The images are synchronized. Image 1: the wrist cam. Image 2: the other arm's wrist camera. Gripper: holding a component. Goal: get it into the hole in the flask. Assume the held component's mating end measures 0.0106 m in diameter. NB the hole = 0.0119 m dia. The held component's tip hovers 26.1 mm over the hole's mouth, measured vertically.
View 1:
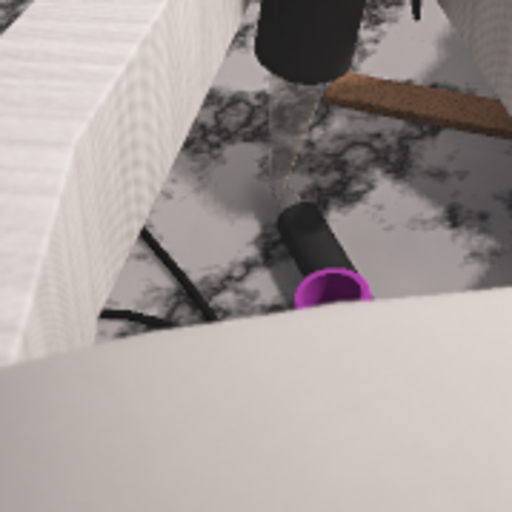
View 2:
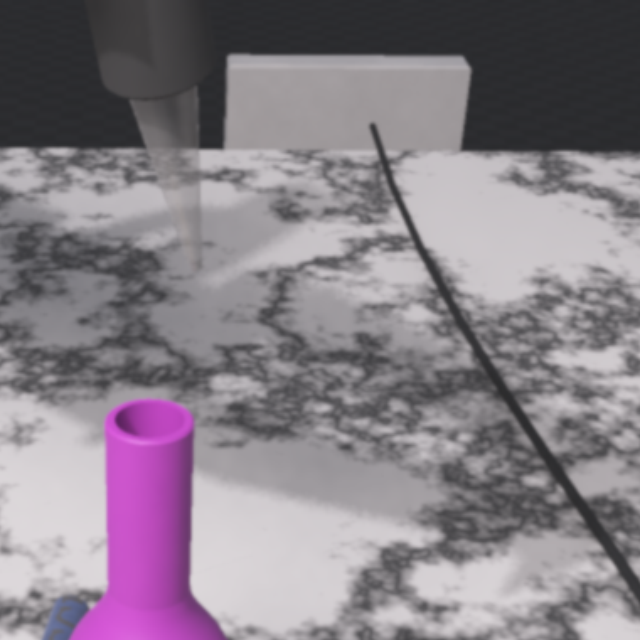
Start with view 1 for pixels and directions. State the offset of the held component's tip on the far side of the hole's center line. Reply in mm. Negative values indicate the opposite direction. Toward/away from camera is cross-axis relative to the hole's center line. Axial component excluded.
4.2

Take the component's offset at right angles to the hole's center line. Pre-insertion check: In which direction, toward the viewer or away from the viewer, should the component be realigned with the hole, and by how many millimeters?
Toward the viewer, 4.2 mm

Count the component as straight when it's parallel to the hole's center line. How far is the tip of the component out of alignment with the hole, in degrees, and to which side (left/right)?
15 degrees, left

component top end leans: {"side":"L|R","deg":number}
{"side":"R","deg":15}

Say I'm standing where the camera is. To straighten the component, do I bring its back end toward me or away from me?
Away
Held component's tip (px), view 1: [274, 197]
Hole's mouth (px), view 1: [331, 295]
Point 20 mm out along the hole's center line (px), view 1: [320, 228]
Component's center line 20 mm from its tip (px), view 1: [290, 118]
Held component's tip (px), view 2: [196, 266]
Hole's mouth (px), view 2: [149, 419]
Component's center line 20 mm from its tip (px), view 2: [175, 158]
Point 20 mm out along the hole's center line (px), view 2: [150, 311]
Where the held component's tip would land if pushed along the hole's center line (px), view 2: [192, 408]
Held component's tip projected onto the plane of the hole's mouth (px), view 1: [292, 286]

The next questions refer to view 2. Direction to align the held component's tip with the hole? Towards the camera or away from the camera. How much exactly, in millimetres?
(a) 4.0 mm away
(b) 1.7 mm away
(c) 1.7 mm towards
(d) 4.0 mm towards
d

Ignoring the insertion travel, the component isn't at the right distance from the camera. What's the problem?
It's too far from the camera.
